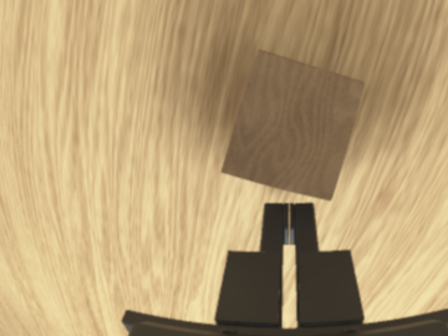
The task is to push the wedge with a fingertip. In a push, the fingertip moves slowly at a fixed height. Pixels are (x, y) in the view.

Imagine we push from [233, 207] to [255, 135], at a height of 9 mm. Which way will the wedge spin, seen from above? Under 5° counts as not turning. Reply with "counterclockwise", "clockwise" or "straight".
clockwise
